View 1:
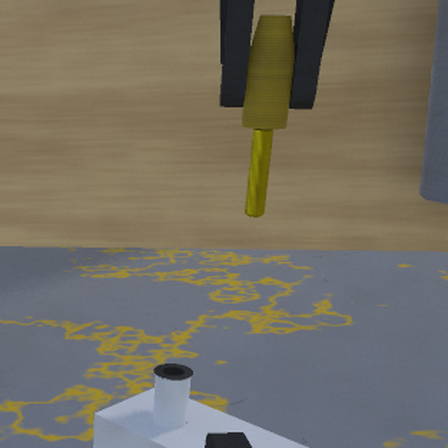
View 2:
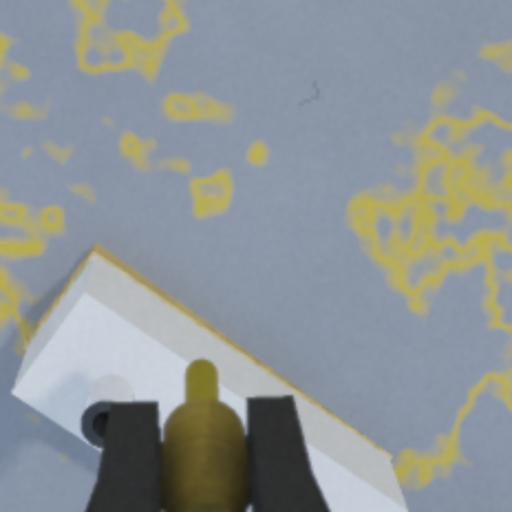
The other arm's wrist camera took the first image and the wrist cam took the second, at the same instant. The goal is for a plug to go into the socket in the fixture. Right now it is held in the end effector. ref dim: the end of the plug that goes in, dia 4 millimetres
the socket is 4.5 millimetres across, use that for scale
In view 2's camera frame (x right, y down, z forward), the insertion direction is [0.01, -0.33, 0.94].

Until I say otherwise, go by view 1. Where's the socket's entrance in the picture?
(173, 371)
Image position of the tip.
(254, 215)
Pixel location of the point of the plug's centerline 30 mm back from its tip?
(270, 62)
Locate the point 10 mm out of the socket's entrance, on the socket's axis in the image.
(176, 325)
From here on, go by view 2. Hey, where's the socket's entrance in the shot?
(107, 425)
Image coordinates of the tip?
(201, 372)
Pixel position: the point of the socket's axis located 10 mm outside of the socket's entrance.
(102, 454)
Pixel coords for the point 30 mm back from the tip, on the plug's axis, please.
(205, 488)
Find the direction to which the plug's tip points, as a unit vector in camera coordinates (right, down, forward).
[0.01, -0.33, 0.94]
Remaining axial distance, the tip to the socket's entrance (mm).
28 mm
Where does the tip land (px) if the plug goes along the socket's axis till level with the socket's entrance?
(198, 298)
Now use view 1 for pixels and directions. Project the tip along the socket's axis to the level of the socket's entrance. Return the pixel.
(240, 341)
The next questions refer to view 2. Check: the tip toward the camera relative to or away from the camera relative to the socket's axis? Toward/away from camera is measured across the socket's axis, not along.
Toward
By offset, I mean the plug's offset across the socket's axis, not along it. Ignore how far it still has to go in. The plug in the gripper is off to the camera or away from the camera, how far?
To the camera, 21 mm.
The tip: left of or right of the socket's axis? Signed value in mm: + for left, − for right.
-12
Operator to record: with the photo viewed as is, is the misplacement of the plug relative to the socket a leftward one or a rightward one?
Rightward
